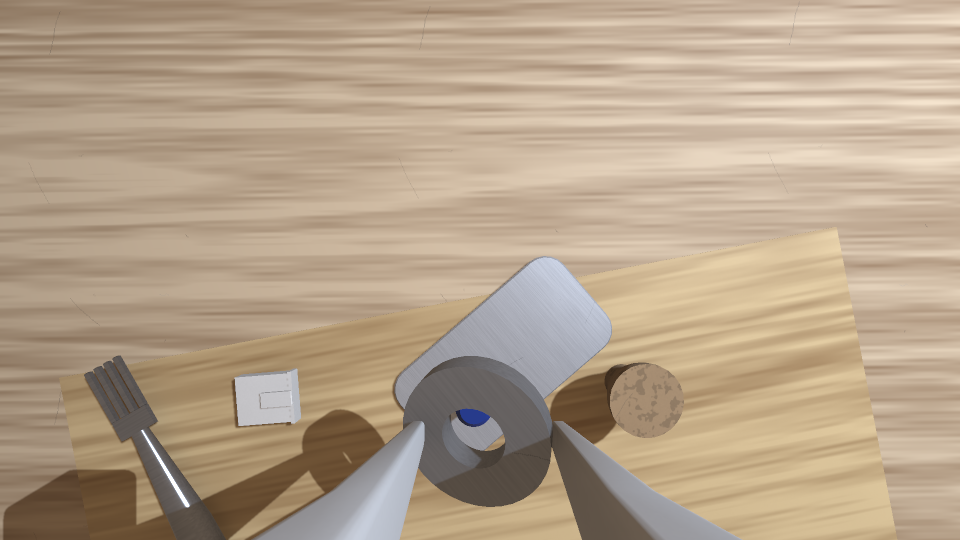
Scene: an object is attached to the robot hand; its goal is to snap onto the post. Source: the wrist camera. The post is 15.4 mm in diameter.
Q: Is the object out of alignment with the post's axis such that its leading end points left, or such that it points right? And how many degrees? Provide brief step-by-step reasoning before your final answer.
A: Leading end at [479, 423]
10 mm back along its center line: [470, 444]
If it were straight, that would be at [479, 438]
The difference has a component of 9.2 px left
At about 3.58 px/mm, that's 9.2 / 3.58 = 2.6 mm
Its rear end leans asin(2.6 / 10) = 15° that way, so its leading end points right
Final answer: Right, 15 degrees
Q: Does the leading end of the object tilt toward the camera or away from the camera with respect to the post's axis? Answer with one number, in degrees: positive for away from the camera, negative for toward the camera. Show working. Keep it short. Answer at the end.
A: Leading end at [479, 423]
10 mm back along its center line: [470, 444]
If it were straight, that would be at [479, 438]
The difference has a component of 6.7 px away from the camera
At about 3.58 px/mm, that's 6.7 / 3.58 = 1.9 mm
Its rear end leans asin(1.9 / 10) = 11° that way, so its leading end points toward the camera
Final answer: -11
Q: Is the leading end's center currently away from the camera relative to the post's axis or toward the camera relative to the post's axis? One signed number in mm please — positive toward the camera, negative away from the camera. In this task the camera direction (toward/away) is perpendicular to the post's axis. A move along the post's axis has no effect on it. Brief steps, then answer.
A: Leading end at [479, 423], post at [473, 410]
Gap along the axis ≈ 36.0 mm
Pushed straight on, it lands at [479, 384]
Its miss has a component of 26.0 px toward the camera
Scale that way ≈ 2.43 px/mm
Offset = 26.0 / 2.43 = 10.7 mm
Final answer: 10.7
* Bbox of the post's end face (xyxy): [459, 396, 487, 424]
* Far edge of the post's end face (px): [473, 424]
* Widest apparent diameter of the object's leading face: 147 px
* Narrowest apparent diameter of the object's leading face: 121 px
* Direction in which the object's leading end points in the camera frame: [0.26, -0.18, 0.95]
